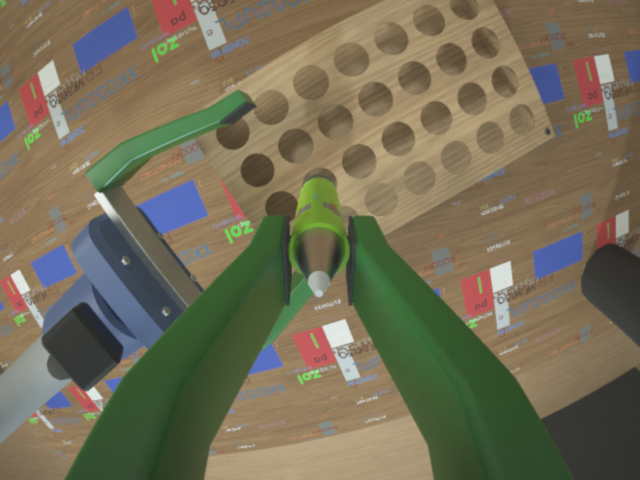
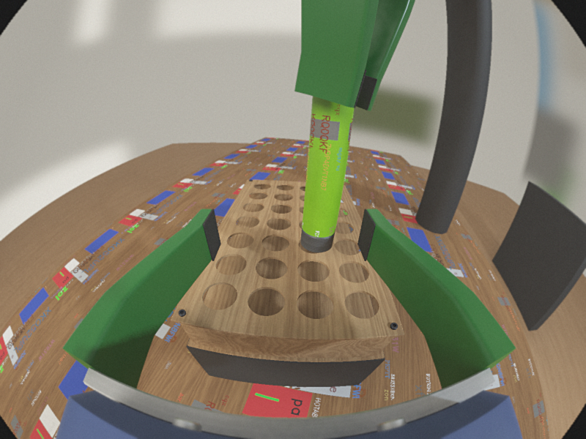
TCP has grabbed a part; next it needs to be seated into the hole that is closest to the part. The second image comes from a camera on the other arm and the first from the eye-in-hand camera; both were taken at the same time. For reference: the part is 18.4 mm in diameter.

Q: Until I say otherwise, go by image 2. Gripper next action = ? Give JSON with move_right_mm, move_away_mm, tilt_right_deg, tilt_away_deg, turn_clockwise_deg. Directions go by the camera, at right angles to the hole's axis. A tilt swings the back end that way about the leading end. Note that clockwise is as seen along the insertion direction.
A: {"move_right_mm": 0.8, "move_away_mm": 0.3, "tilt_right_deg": 0, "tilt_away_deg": 0, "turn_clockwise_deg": 0}
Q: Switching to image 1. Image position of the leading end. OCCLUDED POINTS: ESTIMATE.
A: (319, 191)
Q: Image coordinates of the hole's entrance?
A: (320, 184)
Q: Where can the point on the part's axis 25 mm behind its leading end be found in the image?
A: (319, 202)
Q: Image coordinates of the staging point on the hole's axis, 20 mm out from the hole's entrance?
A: (320, 191)
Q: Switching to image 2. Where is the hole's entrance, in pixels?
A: (313, 270)
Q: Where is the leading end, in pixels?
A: (316, 243)
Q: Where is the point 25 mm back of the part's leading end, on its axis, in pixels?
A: (321, 204)
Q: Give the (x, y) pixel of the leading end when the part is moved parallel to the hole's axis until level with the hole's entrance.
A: (312, 270)
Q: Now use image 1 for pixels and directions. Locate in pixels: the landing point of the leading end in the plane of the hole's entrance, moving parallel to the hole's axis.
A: (318, 183)
